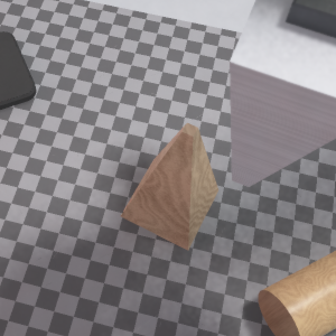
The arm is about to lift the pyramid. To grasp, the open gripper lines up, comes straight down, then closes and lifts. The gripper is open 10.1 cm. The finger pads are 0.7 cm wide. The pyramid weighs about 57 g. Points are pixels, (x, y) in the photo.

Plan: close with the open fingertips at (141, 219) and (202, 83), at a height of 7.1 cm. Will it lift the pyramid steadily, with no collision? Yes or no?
Yes
